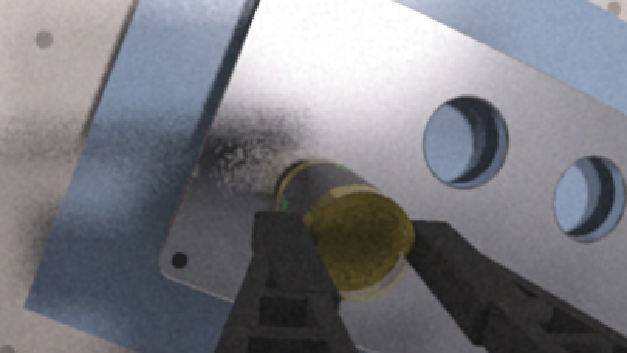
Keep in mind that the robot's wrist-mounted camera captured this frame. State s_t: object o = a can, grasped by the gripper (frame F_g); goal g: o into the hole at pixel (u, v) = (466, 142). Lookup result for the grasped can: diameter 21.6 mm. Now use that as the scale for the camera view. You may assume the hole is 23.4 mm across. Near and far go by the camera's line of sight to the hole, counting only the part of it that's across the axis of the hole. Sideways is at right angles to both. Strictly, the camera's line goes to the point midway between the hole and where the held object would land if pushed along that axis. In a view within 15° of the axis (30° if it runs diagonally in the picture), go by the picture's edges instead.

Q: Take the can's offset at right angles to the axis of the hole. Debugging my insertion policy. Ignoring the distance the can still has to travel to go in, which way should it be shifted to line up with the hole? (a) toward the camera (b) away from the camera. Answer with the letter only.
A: b
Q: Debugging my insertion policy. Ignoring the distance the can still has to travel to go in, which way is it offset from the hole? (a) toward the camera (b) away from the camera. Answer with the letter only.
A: a
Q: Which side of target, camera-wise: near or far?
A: Near.
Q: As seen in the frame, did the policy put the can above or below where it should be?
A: Below
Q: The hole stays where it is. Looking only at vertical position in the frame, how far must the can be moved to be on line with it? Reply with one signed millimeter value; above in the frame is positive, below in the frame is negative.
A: +30.7 mm
